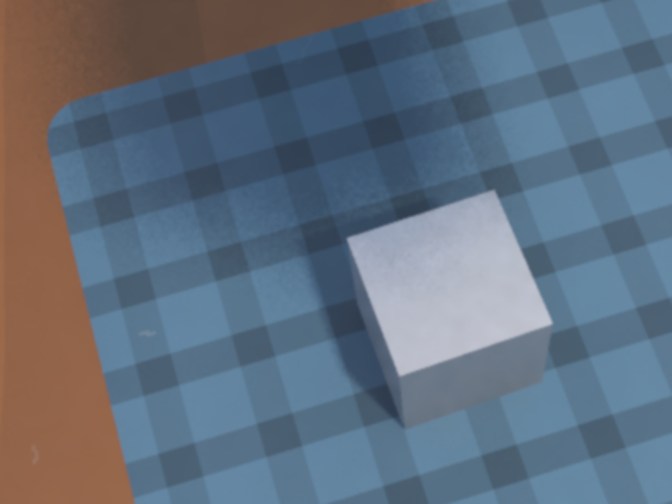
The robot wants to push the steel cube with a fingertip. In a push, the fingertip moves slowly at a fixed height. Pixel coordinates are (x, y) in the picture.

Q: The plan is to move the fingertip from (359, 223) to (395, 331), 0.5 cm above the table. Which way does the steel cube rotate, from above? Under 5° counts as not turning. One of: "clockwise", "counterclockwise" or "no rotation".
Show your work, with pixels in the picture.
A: In the picture, it goes mostly down.
The center of mass is at (448, 313). Projected to the push's height, it's at (448, 334).
The push's line passes left of the center of mass.
Pushing down, left of the center of mass, turns it counterclockwise.
Answer: counterclockwise
